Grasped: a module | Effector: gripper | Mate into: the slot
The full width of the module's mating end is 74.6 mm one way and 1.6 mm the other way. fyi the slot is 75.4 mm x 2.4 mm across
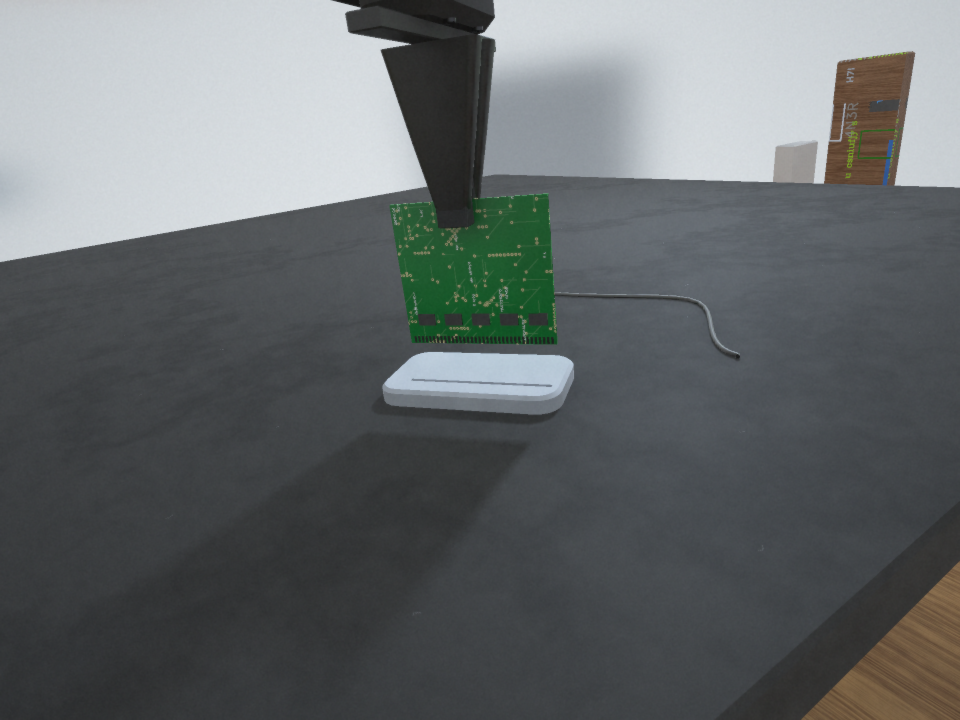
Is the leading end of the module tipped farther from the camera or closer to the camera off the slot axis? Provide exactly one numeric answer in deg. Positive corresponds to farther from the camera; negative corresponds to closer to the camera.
0.0

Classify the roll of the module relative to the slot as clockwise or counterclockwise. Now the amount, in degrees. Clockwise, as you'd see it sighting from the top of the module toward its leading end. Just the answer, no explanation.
1.3° counterclockwise
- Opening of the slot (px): (478, 382)
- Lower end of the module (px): (482, 343)
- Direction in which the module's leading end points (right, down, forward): [0.11, 0.92, 0.38]

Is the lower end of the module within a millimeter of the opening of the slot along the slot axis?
No
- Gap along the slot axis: 21.4 mm
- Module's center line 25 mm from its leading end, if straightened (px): (476, 294)
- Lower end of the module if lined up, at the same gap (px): (474, 343)
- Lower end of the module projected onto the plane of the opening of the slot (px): (486, 382)
